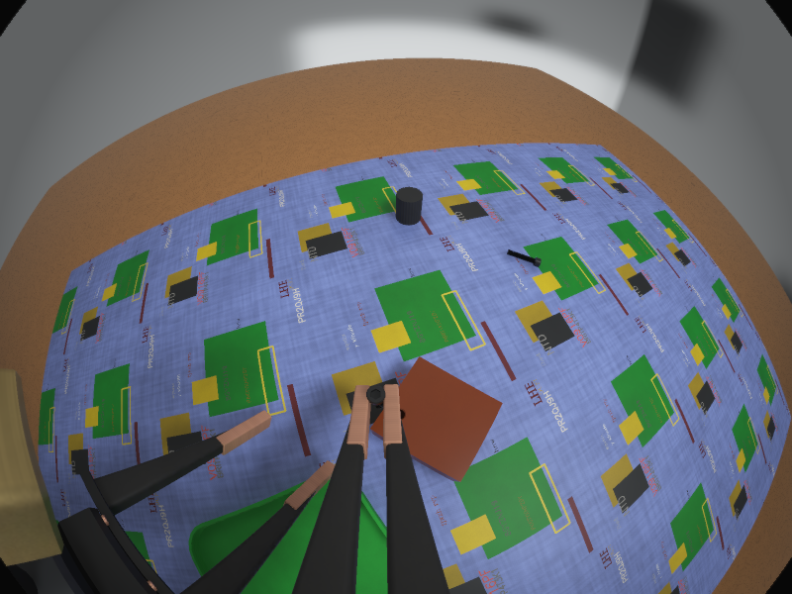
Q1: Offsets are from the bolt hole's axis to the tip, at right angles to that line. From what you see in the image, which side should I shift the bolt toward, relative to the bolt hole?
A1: The right

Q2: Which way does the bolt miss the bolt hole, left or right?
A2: left

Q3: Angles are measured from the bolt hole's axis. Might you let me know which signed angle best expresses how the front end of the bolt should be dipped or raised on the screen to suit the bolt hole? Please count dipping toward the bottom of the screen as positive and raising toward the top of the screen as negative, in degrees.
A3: +4.5°

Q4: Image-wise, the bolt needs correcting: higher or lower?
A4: Lower

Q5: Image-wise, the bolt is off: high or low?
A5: High
